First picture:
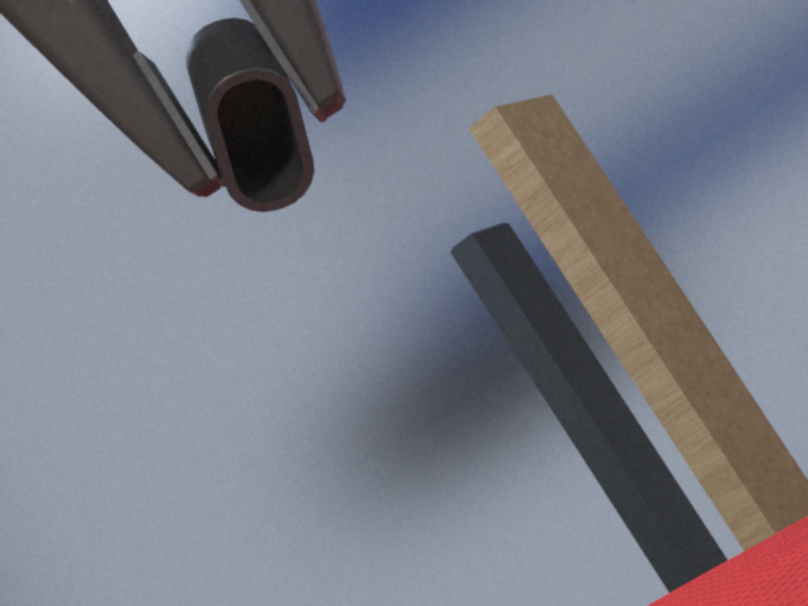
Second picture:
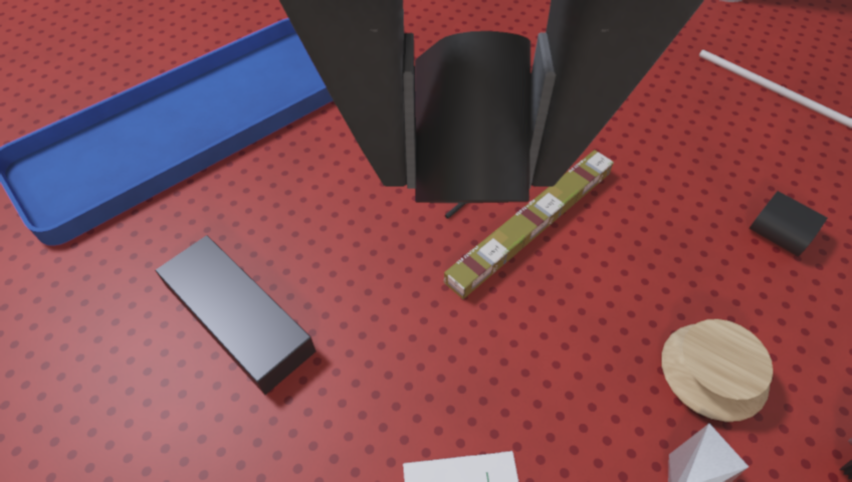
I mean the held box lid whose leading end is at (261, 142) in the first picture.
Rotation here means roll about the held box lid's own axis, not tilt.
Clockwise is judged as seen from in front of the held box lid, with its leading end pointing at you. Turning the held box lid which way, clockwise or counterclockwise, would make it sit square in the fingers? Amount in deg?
Counterclockwise, 19°

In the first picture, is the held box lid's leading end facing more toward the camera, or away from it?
Toward
